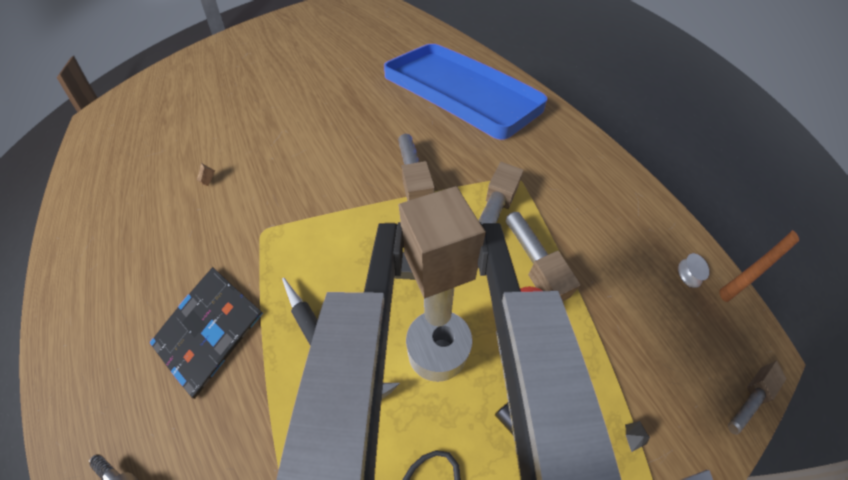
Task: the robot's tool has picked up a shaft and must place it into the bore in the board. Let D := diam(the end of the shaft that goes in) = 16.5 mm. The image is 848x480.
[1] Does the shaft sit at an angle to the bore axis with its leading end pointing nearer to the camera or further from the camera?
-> nearer
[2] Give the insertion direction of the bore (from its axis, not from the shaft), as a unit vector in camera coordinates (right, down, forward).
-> [0.00, 0.54, 0.84]
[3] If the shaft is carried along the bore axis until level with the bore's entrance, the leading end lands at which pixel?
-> (436, 336)
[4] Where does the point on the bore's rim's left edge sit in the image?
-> (432, 335)
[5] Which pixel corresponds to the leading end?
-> (438, 315)
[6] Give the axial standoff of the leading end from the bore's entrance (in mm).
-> 43.3
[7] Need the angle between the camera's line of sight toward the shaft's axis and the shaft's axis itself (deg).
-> 23
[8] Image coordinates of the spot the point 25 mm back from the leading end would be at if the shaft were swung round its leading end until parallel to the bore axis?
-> (439, 298)
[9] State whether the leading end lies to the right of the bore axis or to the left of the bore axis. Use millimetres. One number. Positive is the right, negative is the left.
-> -5.0
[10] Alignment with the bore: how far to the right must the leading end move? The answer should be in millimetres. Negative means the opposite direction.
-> 5.0
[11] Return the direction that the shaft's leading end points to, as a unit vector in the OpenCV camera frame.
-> [0.01, 0.57, 0.82]
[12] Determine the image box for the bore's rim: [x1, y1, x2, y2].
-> [432, 325, 455, 347]
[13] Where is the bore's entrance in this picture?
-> (443, 336)
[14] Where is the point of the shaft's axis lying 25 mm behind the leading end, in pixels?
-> (438, 297)
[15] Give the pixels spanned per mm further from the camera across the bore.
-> 1.3
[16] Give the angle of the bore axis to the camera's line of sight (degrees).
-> 18
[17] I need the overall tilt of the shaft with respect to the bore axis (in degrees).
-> 2
